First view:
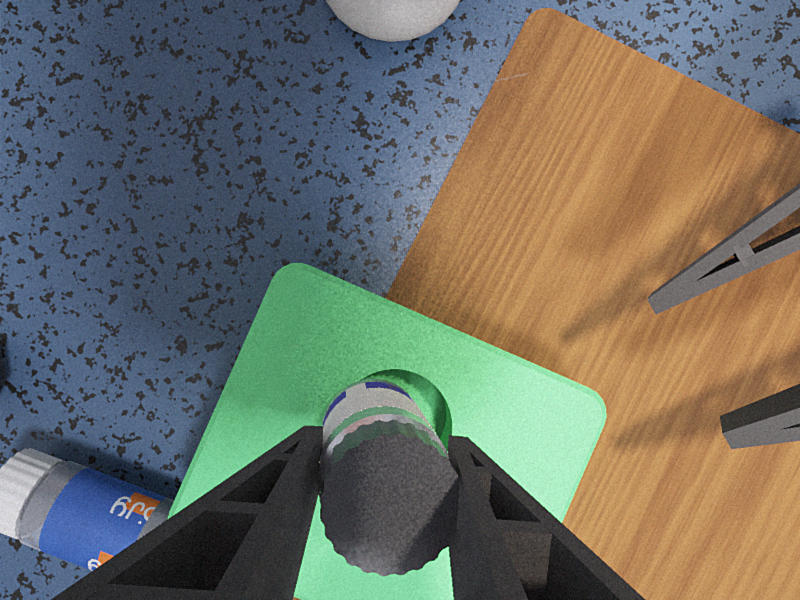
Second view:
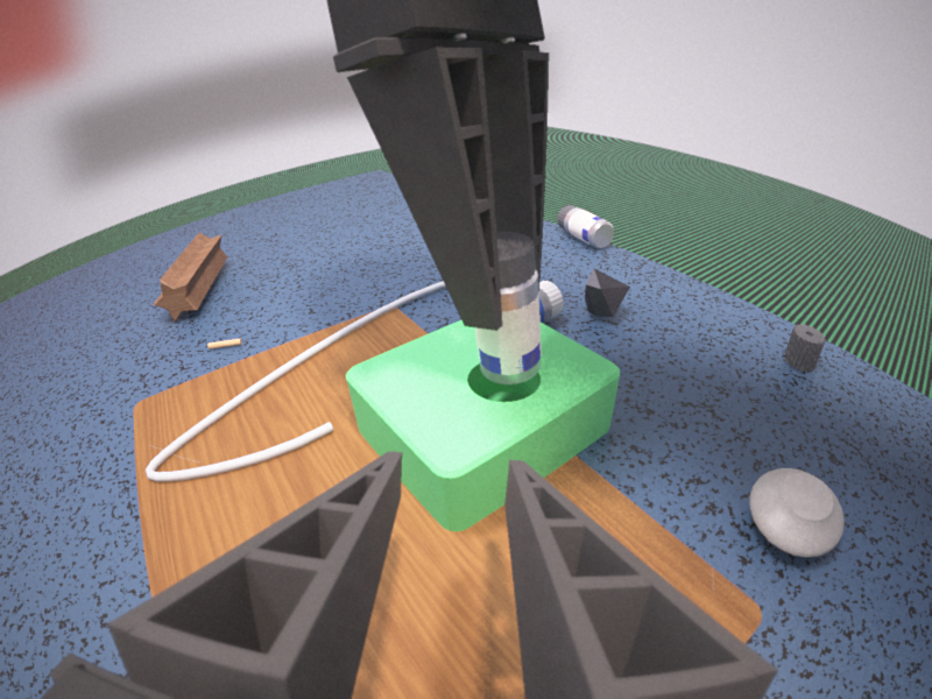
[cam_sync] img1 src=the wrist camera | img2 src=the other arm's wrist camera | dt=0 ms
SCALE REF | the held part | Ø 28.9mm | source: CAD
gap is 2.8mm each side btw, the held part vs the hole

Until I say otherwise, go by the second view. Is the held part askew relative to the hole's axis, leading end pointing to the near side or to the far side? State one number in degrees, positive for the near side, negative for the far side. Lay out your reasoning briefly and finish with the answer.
If it were straight, the held part would be seen about 54° from end-on
It's seen about 50° from end-on
Its back end leans 54 - 50 = 4° to the near side, so its leading end points to the far side
Answer: -4

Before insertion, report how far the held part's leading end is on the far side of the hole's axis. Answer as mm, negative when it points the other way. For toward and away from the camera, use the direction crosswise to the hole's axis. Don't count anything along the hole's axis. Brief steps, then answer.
Leading end at [511, 366], hole at [504, 378]
Gap along the axis ≈ 2.6 mm
Pushed straight in, it lands at [511, 371]
Its miss has a component of 7.2 px to the far side
Scale that way ≈ 1.27 px/mm
Offset = 7.2 / 1.27 = 5.7 mm
Answer: +5.7

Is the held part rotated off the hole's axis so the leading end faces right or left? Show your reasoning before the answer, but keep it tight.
Leading end at [511, 366]
50 mm back along its center line: [502, 273]
If it were straight, that would be at [511, 269]
The difference has a component of 9.4 px left
At about 2.41 px/mm, that's 9.4 / 2.41 = 3.9 mm
Its back end leans asin(3.9 / 50) = 4° that way, so its leading end points right
Answer: Right

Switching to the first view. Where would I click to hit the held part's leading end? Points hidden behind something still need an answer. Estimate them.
[372, 426]

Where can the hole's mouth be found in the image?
[394, 427]

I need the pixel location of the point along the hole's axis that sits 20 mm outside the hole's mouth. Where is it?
[394, 442]

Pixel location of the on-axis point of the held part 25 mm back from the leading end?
[378, 450]

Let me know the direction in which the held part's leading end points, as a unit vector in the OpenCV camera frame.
[-0.11, -0.03, 0.99]

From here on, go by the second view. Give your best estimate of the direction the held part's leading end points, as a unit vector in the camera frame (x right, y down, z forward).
[0.13, 0.78, 0.62]

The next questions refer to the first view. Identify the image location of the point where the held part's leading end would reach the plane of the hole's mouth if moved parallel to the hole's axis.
[372, 425]

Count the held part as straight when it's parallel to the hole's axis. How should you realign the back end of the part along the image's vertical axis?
Tilt it up

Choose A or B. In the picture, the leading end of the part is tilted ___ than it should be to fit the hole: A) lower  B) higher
B
